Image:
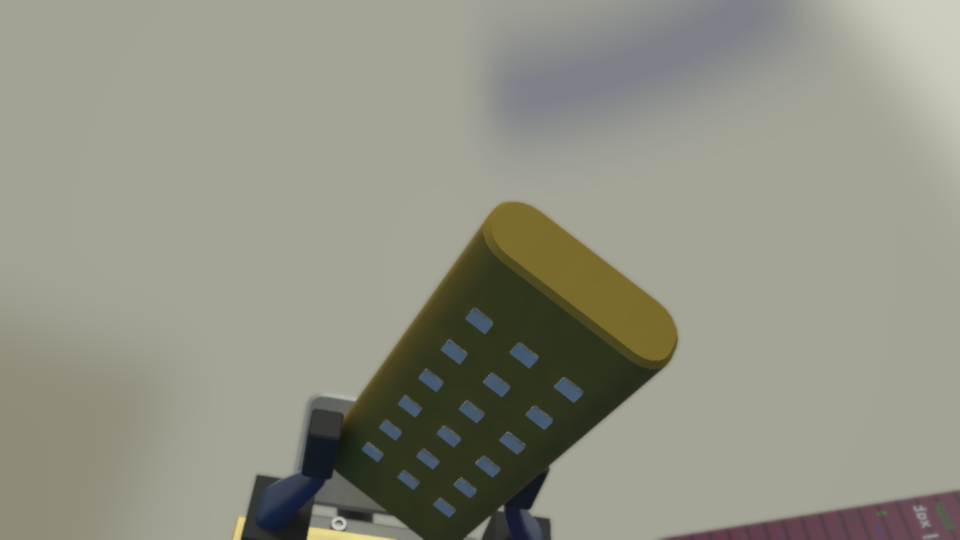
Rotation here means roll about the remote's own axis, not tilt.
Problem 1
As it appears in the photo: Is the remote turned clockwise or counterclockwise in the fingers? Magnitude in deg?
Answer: Clockwise, 25°
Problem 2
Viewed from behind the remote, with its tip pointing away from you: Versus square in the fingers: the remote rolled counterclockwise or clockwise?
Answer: Counterclockwise
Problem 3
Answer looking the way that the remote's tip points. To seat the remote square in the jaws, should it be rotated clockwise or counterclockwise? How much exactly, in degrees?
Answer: Clockwise, 25°
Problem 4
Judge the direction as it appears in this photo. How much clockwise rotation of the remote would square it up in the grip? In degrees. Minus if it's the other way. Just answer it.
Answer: -25
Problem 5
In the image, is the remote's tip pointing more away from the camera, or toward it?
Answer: Toward
